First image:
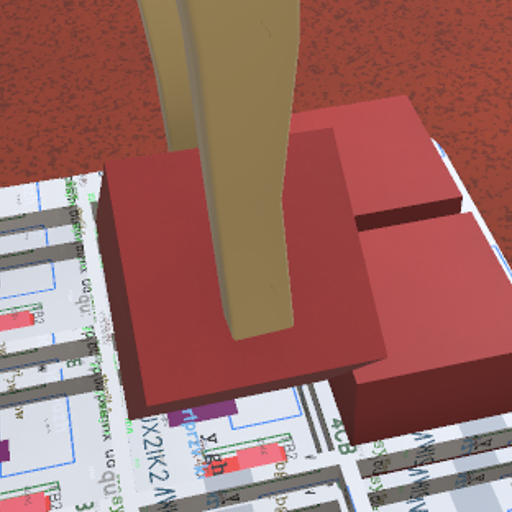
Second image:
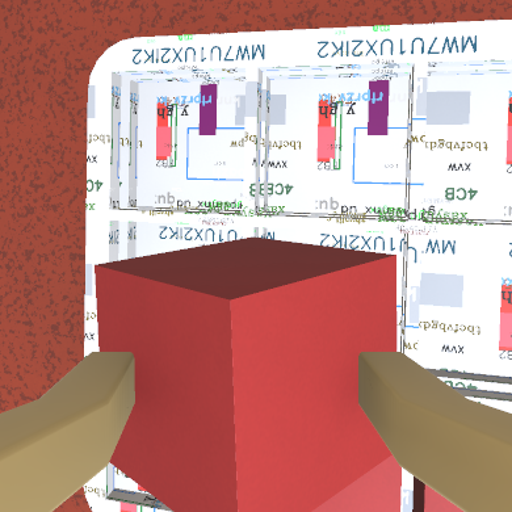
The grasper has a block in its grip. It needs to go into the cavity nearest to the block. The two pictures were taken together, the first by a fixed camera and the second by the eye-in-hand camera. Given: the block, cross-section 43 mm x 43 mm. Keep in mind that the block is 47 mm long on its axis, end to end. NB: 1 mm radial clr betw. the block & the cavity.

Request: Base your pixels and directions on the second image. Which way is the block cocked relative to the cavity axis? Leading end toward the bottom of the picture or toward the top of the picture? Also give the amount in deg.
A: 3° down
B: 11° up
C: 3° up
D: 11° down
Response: C
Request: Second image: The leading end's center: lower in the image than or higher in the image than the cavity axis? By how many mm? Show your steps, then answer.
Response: Leading end at (317, 332), cavity at (326, 305)
Gap along the axis ≈ 31.0 mm
Pushed straight in, it lands at (327, 304)
Its miss has a component of 0.8 px toward the top of the picture
Scale that way ≈ 3.35 px/mm
Offset = 0.8 / 3.35 = 0.2 mm
Answer: 0.2 mm higher
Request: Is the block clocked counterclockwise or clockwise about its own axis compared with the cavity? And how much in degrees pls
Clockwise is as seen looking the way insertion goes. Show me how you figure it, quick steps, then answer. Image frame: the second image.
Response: Across its leading end, its midline runs from (316, 244) to (319, 417)
Matched to the cavity, that would run from (317, 245) to (318, 416)
So it's rolled about 2° counterclockwise
Answer: 2° counterclockwise
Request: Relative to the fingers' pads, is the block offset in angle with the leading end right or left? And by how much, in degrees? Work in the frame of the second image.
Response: 48° right
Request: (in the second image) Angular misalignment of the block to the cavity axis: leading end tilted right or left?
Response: right
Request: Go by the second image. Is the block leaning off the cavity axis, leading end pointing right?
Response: yes
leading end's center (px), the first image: (209, 300)
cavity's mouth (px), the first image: (216, 388)
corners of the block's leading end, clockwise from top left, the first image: (95, 222), (282, 191), (324, 380), (128, 421)
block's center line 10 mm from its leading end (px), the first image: (215, 293)
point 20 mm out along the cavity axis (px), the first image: (212, 334)
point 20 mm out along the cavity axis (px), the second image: (320, 322)
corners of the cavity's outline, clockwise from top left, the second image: (254, 226), (408, 233), (403, 389), (250, 371)
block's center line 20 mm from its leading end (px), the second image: (260, 354)
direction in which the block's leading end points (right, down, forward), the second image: [0.75, -0.08, 0.66]
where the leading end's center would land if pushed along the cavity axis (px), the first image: (215, 387)
